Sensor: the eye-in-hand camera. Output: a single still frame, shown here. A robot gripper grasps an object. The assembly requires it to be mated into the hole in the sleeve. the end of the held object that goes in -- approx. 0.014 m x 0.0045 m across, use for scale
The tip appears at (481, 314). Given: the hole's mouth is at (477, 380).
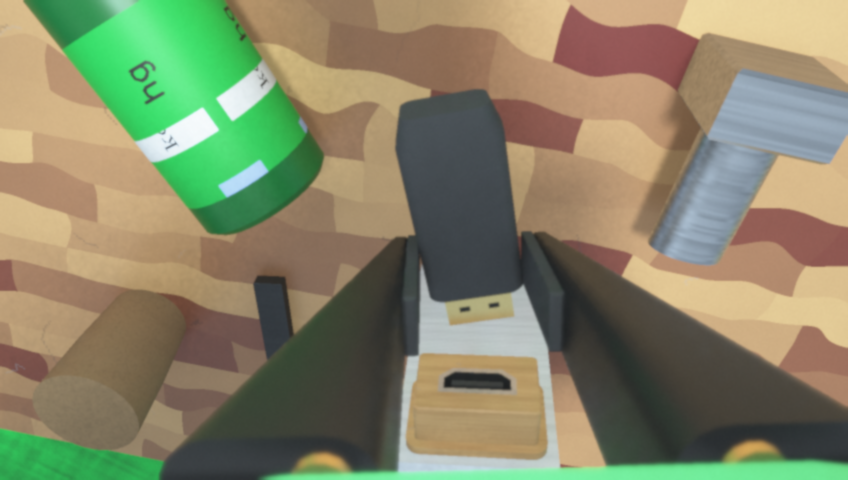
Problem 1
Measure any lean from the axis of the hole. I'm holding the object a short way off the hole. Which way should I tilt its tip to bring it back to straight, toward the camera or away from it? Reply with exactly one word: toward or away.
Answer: toward
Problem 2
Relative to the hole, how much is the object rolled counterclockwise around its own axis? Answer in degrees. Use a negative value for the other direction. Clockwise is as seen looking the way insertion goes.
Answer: 5
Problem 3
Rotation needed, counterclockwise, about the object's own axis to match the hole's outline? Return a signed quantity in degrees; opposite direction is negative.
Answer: -5
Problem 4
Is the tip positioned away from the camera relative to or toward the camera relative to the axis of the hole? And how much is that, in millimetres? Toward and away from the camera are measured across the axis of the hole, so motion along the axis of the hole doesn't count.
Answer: away, 7 mm
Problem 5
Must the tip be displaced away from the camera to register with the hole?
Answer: no
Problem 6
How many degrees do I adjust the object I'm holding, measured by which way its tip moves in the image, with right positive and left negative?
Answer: -9°
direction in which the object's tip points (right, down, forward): [0.18, 0.80, 0.57]
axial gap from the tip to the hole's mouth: 12 mm
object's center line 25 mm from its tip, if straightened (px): (483, 216)
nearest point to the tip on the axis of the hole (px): (478, 337)
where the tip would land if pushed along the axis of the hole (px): (480, 357)
